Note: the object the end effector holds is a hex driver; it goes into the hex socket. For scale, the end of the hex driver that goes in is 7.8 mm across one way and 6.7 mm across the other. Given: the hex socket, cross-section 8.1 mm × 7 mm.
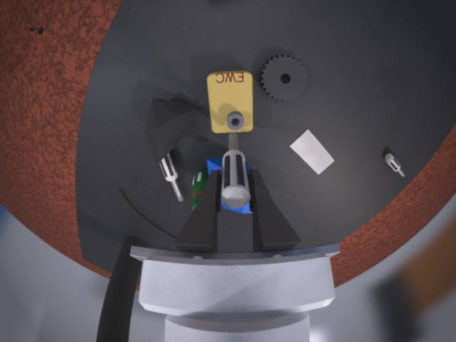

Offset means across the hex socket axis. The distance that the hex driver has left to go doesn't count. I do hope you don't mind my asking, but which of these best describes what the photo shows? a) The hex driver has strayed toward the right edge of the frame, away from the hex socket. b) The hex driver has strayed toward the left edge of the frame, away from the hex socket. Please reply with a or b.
b
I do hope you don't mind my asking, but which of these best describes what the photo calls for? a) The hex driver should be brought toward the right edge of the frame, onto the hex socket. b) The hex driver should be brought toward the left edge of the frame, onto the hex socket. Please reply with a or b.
a
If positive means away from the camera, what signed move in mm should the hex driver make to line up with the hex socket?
-12.7 mm
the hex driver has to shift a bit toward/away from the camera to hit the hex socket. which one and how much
toward, 12.7 mm
